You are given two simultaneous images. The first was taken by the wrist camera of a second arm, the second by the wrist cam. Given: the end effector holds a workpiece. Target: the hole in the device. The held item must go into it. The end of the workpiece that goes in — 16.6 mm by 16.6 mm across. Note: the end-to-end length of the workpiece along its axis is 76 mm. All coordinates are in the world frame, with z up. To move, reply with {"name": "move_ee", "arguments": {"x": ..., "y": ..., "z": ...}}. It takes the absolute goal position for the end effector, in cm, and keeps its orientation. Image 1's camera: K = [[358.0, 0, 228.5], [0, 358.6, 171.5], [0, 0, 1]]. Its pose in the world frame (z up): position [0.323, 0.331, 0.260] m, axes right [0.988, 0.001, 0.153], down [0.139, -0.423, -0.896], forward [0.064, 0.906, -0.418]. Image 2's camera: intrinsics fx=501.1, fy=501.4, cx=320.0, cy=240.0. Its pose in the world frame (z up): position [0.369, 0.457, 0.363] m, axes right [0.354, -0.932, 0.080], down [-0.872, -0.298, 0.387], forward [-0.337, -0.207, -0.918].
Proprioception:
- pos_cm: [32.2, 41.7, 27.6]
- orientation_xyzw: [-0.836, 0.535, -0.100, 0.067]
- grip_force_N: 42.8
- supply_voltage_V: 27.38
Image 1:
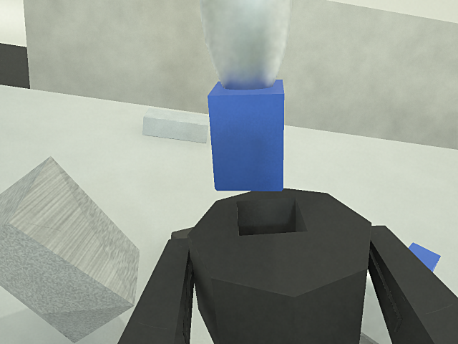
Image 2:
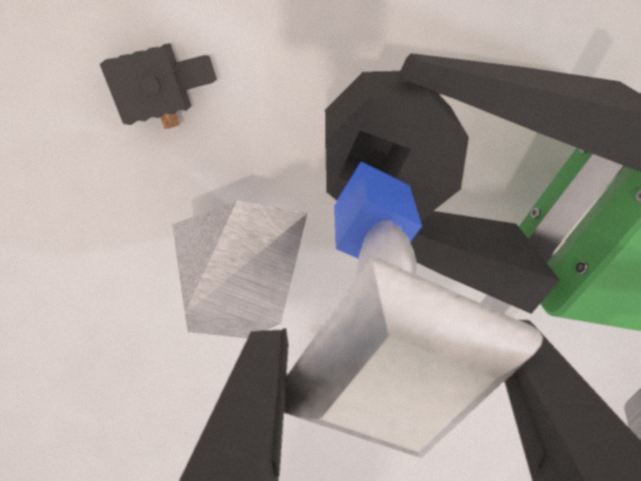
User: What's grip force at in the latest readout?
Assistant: 42.8 N

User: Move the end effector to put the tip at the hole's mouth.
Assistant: {"name": "move_ee", "arguments": {"x": 32.9, "y": 41.7, "z": 26.5}}

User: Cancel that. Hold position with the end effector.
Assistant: {"name": "move_ee", "arguments": {"x": 32.2, "y": 41.7, "z": 27.6}}
